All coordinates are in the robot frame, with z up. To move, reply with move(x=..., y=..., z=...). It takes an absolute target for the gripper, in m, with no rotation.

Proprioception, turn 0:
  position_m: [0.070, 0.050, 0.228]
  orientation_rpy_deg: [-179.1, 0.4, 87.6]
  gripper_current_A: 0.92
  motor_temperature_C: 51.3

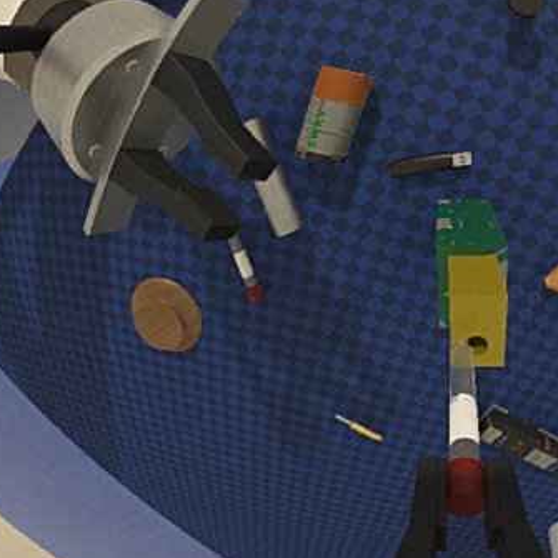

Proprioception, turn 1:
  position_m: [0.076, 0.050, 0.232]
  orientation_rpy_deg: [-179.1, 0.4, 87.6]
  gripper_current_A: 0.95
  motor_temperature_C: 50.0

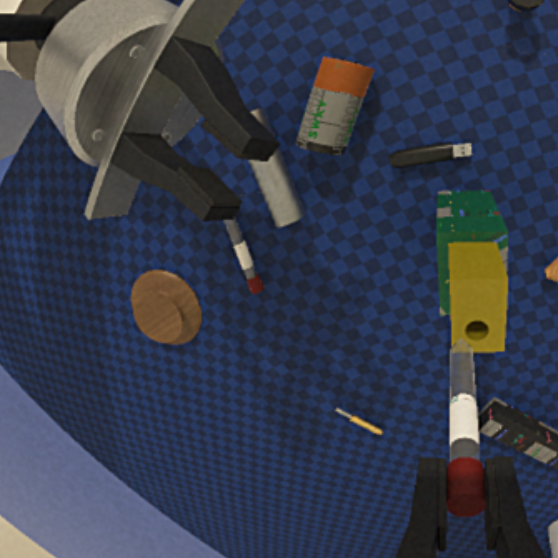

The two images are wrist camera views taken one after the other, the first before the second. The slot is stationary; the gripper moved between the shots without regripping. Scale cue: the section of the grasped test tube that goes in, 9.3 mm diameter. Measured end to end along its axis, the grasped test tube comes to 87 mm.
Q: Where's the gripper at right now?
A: [0.076, 0.050, 0.232]

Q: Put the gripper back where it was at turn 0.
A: move(x=0.070, y=0.050, z=0.228)
